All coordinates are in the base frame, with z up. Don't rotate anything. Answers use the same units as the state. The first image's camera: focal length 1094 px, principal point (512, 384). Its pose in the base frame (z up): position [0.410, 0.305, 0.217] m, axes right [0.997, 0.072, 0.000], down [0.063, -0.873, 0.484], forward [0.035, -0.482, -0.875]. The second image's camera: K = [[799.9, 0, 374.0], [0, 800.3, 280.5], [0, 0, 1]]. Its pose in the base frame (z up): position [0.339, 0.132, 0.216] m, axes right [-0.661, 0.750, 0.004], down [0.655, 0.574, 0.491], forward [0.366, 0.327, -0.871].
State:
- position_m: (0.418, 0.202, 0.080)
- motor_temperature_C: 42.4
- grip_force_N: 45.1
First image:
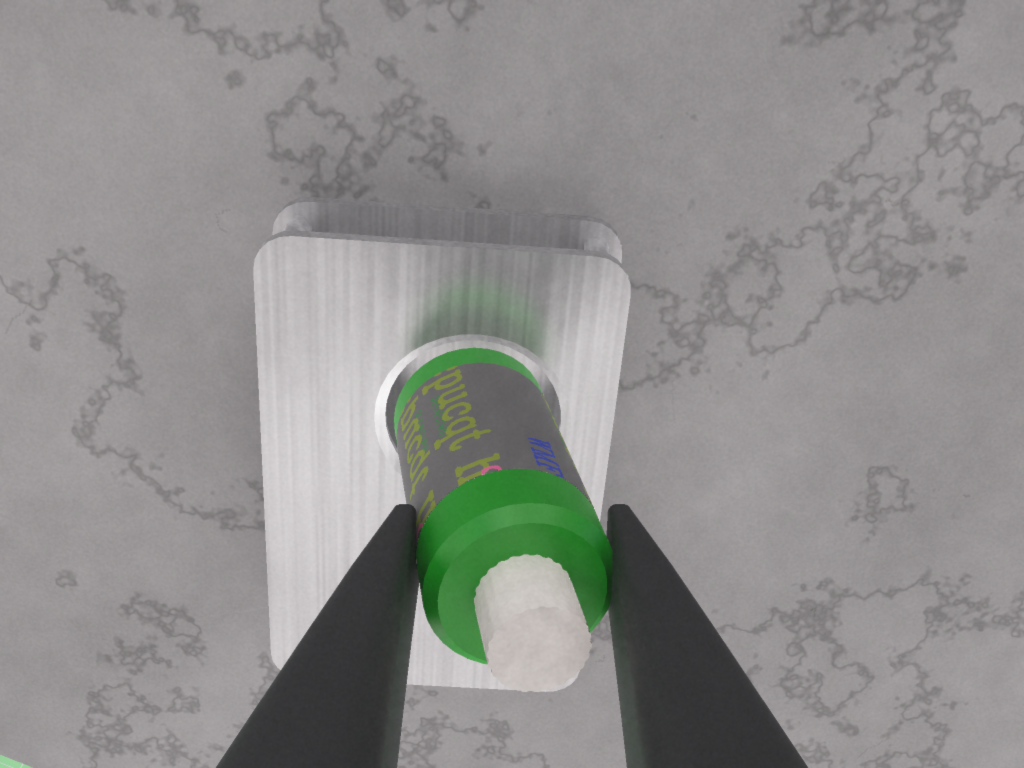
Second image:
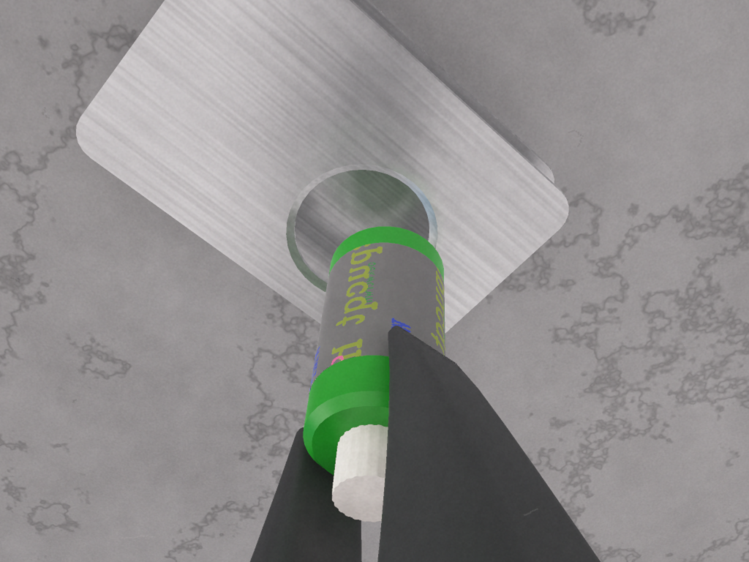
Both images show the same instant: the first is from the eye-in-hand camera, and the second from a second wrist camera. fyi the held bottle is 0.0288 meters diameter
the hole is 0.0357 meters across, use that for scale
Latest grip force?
45.1 N

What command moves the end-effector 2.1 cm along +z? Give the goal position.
(0.418, 0.202, 0.101)

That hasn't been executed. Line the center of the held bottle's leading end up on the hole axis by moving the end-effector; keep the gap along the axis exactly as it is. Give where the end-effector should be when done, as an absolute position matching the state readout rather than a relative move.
(0.419, 0.194, 0.080)
